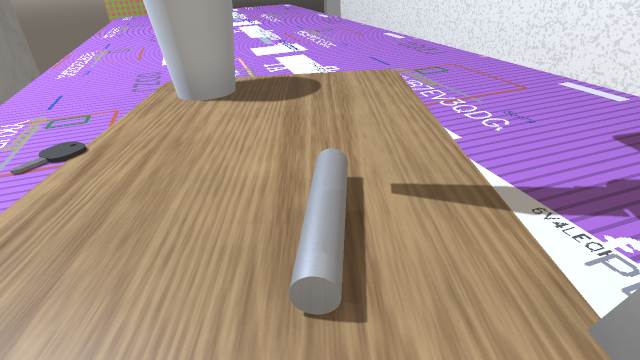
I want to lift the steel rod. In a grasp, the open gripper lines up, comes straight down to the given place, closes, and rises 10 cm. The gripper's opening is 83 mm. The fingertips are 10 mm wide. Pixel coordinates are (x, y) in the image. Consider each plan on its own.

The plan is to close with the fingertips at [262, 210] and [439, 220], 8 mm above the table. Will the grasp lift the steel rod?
Yes

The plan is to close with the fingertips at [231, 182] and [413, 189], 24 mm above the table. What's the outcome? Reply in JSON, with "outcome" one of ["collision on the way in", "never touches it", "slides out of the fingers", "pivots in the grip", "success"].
{"outcome": "never touches it"}

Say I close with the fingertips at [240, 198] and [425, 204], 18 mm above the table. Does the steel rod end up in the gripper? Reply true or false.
false

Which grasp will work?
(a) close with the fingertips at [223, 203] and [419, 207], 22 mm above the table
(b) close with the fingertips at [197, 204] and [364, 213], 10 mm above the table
(b)

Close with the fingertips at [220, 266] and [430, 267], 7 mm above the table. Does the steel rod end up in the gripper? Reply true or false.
true

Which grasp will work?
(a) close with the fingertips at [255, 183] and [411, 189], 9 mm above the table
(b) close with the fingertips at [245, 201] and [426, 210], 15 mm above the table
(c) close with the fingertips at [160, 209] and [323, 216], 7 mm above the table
(a)

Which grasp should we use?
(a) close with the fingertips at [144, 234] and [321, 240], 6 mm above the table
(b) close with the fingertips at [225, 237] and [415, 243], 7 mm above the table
(b)

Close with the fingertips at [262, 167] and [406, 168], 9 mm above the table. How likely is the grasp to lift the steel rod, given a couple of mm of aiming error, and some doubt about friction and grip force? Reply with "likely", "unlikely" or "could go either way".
could go either way
